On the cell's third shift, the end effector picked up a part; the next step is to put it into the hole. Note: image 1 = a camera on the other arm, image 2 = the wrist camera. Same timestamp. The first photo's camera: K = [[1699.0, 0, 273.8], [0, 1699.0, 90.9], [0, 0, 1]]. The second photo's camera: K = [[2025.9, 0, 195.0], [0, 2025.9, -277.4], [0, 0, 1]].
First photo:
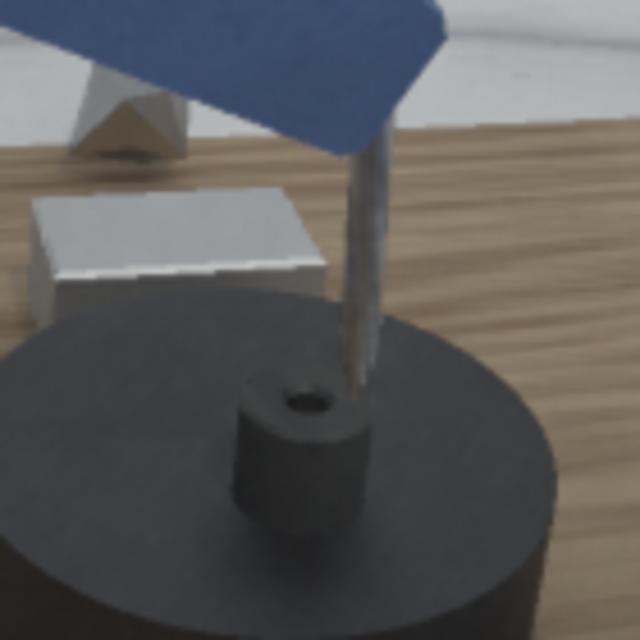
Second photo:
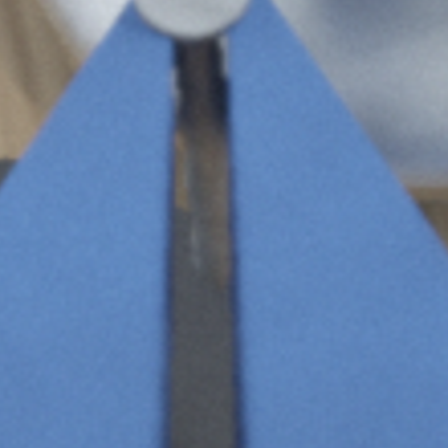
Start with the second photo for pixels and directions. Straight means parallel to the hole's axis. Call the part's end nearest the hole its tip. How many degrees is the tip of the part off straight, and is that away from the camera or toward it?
2.1°, away from the camera
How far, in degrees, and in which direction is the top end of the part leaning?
2.6° to the left
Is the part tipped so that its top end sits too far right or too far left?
left
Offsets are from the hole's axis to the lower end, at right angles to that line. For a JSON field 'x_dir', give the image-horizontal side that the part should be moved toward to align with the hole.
left
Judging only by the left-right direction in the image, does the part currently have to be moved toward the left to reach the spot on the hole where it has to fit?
Yes
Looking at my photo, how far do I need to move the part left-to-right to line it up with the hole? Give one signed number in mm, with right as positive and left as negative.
-10.2 mm
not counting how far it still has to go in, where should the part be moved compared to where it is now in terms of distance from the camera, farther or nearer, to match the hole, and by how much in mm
nearer, 2.1 mm
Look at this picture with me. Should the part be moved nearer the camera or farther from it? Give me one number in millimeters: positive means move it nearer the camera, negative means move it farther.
+2.1 mm
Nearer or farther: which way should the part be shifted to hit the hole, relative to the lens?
Nearer
